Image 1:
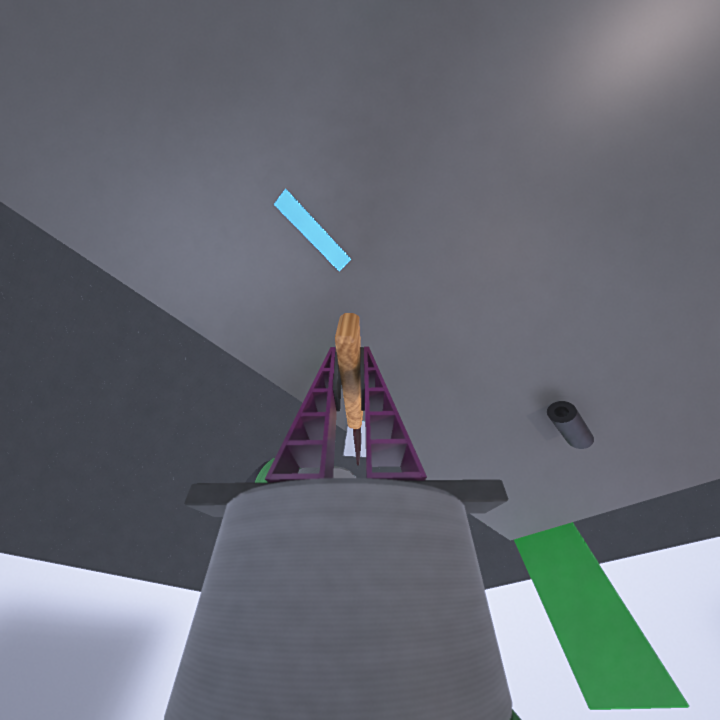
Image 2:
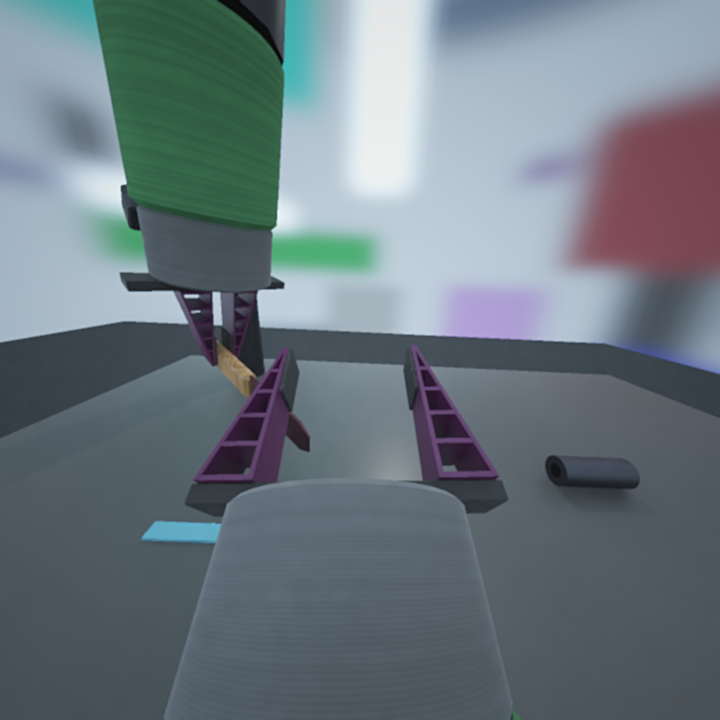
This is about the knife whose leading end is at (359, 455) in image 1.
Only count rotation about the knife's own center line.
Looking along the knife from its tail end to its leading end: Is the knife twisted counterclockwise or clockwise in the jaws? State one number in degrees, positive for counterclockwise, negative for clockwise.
-6.0
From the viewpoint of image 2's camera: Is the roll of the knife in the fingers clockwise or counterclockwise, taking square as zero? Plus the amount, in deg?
counterclockwise, 6.0°
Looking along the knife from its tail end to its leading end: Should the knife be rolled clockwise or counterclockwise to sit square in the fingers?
counterclockwise
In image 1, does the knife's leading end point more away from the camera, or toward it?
away
